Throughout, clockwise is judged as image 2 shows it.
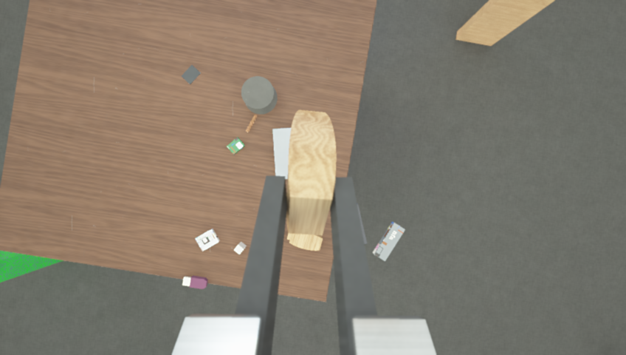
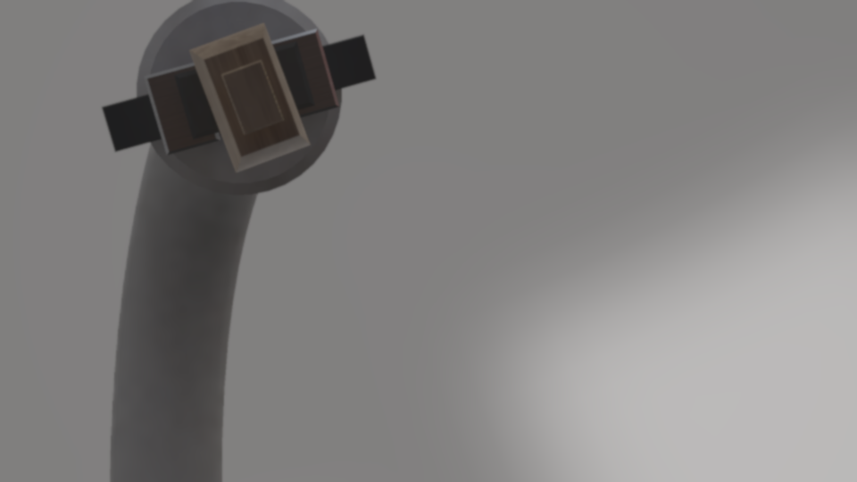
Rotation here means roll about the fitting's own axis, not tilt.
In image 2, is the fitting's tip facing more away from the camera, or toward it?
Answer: Toward
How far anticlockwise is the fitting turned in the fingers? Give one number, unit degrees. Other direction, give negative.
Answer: 5
